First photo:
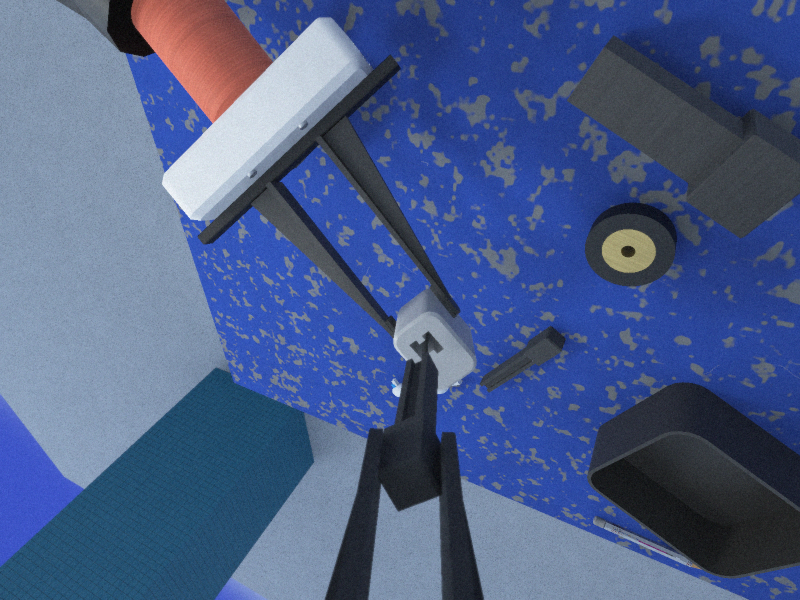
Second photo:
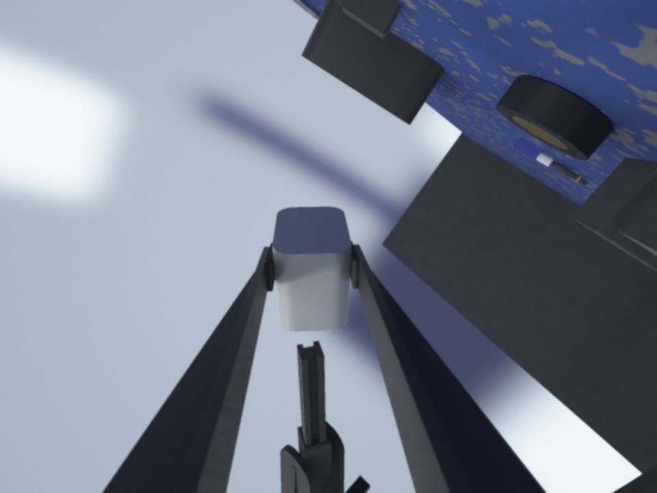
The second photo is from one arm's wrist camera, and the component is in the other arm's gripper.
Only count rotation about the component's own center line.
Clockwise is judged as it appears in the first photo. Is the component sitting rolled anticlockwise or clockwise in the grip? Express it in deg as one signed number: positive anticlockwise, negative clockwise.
29
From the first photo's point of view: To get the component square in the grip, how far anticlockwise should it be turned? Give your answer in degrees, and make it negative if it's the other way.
-29
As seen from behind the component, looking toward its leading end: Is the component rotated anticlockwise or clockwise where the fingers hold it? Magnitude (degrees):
anticlockwise, 29°
